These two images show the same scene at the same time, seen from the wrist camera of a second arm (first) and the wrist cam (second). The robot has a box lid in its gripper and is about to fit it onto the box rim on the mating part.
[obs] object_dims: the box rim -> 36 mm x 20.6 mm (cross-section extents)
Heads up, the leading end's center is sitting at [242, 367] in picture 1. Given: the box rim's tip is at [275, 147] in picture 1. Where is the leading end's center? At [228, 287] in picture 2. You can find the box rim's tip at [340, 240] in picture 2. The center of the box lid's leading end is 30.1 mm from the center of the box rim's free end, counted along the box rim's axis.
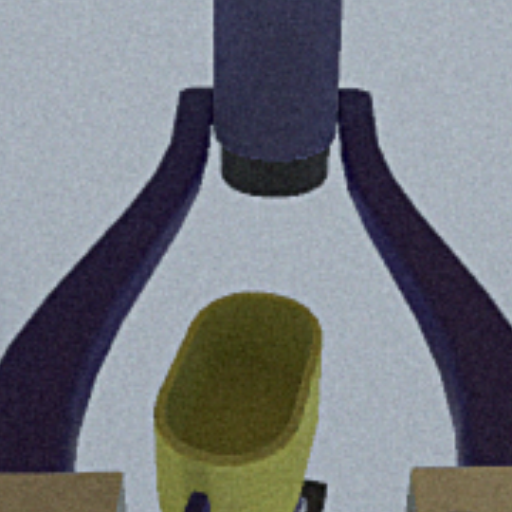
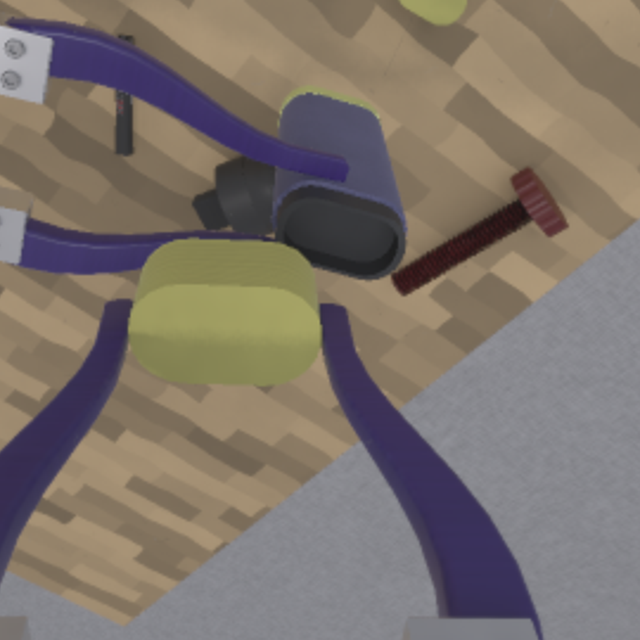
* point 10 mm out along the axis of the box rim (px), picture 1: [274, 190]
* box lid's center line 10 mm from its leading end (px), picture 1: [242, 408]
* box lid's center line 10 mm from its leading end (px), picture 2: [226, 311]
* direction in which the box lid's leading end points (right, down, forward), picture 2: [0.00, -0.48, 0.88]
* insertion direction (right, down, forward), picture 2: [0.05, -0.47, 0.88]
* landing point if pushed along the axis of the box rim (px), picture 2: [238, 229]
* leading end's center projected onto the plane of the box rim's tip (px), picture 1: [243, 228]
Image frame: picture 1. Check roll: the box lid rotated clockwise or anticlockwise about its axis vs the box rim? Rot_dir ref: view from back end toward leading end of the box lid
anticlockwise
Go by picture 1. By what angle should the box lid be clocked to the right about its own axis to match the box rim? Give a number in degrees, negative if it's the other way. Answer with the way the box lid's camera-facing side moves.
13
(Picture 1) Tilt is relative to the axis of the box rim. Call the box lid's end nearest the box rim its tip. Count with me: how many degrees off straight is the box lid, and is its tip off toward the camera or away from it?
3 degrees, toward the camera.
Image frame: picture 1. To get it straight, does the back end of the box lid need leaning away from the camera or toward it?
Toward the camera
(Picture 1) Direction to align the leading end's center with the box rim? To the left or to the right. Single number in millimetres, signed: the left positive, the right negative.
-6
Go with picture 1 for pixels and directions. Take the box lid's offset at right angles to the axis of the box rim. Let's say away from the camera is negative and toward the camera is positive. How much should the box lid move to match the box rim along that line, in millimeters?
-28 mm
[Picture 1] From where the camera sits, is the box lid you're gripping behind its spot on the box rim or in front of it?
In front
